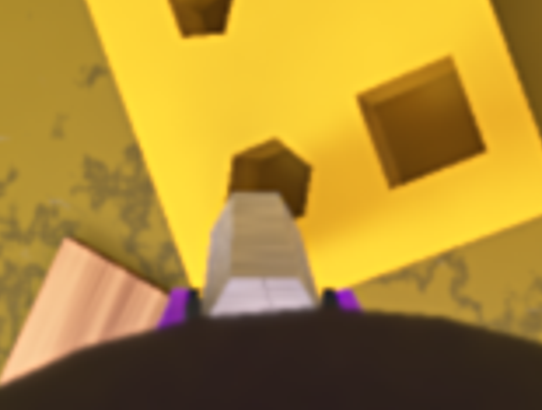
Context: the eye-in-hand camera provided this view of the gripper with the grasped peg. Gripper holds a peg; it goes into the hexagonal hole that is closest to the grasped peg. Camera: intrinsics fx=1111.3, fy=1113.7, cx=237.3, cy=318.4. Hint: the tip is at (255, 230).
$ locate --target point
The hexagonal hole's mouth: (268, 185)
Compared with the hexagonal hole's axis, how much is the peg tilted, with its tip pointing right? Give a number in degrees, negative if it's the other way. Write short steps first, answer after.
Tip at (255, 230)
50 mm back along its center line: (259, 277)
If it were straight, that would be at (186, 235)
The difference has a component of 68.3 px right
At about 4.94 px/mm, that's 68.3 / 4.94 = 13.8 mm
Its rear end leans asin(13.8 / 50) = 16° that way, so its tip points left
Answer: -16

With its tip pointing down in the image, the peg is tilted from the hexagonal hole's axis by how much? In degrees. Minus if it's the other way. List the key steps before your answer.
Tip at (255, 230)
50 mm back along its center line: (259, 277)
If it were straight, that would be at (186, 235)
The difference has a component of 41.4 px down in the image
At about 5.18 px/mm, that's 41.4 / 5.18 = 8.0 mm
Its rear end leans asin(8.0 / 50) = 9° that way, so its tip points up in the image
Answer: -9

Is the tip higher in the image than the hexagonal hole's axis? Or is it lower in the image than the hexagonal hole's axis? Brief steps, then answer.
Tip at (255, 230), hexagonal hole at (268, 185)
Gap along the axis ≈ 7.3 mm
Pushed straight in, it lands at (263, 229)
Its miss has a component of 44.7 px down in the image
Scale that way ≈ 4.15 px/mm
Offset = 44.7 / 4.15 = 10.8 mm
Answer: Lower

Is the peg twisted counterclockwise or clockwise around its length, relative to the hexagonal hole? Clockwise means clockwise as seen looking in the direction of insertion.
Clockwise

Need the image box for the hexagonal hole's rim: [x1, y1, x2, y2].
[226, 139, 311, 231]

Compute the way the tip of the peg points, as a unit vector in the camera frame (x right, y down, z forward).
[0.00, -0.26, 0.97]
